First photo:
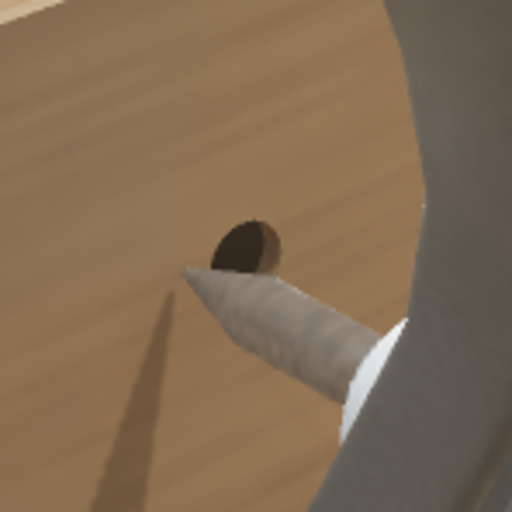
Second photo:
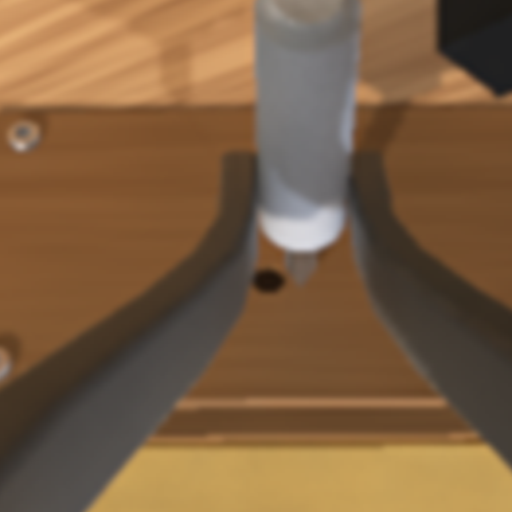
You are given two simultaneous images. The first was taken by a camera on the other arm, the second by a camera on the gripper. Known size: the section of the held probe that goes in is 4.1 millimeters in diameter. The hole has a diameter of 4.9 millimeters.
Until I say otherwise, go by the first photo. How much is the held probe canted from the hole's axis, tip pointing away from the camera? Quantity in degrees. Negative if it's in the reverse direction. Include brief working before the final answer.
If it were straight, the held probe would be seen about 44° from end-on
It's seen about 44° from end-on
Its back end leans 44 - 44 = 0°
Answer: 0
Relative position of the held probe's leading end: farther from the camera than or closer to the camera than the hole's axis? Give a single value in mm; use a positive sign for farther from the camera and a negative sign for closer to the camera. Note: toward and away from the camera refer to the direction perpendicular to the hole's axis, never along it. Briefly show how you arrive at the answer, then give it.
The first photo: tip at (186, 272), hole at (246, 263)
The second photo: tip at (300, 285), hole at (268, 278)
Let g be the gap along the axis, d the offset away from the first photo's camera, and s the offset downward in the first photo
s ≈ 2.0 mm
In the first photo it looks -2.5 mm out along the axis: 0.7 g + 0.71 d - 0.01 s = -2.5
In the second photo it looks 4.4 mm across the axis (right is positive): -0.7 d + 0.71 s = 4.4
Solving: g = 0.8 mm, d = -4.3 mm
Answer: -4.3
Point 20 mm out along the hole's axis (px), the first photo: (498, 401)
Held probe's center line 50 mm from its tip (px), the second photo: (306, 54)
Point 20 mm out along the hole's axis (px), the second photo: (267, 201)
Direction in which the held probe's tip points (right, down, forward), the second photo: [0.00, 0.56, 0.83]
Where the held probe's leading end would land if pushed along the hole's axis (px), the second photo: (300, 288)
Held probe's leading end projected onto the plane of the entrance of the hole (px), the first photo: (177, 267)
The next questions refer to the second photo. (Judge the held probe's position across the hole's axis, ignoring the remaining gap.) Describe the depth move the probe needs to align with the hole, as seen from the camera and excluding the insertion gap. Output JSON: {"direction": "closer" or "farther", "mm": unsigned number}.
{"direction": "farther", "mm": 1.5}
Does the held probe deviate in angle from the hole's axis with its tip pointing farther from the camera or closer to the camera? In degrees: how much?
0°
